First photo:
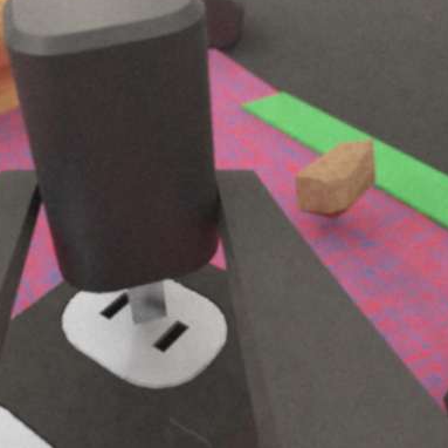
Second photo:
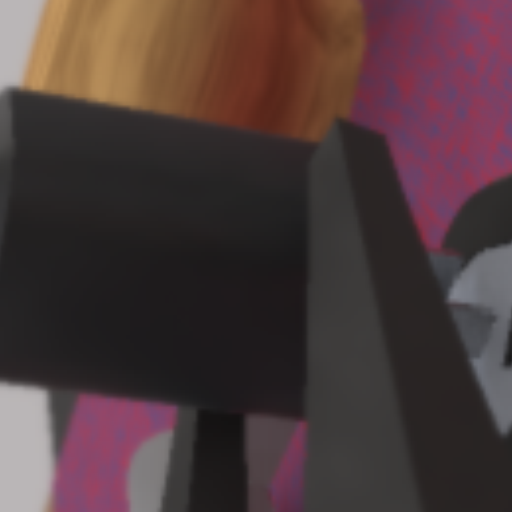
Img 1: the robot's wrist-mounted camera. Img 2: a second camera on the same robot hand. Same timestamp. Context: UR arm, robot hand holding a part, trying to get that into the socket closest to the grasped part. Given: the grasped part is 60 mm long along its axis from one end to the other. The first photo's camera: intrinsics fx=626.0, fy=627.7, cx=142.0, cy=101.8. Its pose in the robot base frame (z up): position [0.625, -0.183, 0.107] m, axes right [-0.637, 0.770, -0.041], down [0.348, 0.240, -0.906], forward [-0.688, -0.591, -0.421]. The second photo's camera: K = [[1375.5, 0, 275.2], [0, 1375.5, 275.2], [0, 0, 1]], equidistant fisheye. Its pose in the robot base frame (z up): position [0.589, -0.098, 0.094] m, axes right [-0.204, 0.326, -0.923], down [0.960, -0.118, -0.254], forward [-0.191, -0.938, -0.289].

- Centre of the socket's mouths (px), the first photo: (143, 320)
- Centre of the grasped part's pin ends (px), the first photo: (142, 293)
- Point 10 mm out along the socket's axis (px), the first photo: (141, 277)
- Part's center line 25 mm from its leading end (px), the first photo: (127, 189)
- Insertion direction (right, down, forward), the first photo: [0.04, 0.91, 0.42]
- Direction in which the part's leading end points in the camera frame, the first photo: [0.11, 0.86, 0.50]
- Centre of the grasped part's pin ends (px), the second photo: (471, 304)
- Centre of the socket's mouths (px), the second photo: (487, 340)
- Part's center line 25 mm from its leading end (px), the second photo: (277, 274)
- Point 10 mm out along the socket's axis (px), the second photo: (412, 319)
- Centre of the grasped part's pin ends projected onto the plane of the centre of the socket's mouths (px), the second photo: (479, 306)
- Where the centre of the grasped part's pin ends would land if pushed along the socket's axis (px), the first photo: (142, 297)
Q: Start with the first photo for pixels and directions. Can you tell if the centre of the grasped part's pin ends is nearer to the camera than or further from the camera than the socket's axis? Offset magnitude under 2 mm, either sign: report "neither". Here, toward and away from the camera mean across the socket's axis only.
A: Further
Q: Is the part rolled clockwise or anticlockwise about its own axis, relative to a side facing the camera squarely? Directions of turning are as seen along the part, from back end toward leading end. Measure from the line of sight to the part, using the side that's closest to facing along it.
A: Anticlockwise
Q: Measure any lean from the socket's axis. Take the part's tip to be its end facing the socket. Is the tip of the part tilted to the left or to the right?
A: The tip is tilted to the right.
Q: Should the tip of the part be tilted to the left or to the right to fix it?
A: The tip should be tilted to the left.
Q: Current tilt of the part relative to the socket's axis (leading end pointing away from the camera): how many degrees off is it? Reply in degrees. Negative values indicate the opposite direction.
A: 5
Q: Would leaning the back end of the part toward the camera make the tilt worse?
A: Yes
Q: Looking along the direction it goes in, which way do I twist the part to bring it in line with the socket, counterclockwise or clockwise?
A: Twist it 39° counterclockwise.
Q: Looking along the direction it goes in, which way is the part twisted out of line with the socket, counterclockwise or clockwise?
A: It's twisted 39° clockwise out of line.
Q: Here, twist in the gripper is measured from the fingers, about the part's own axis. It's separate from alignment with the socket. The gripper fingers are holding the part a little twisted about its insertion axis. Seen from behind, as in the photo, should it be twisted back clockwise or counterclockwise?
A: Clockwise
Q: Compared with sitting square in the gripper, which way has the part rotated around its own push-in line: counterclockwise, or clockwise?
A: It has rotated counterclockwise, by 12 degrees.
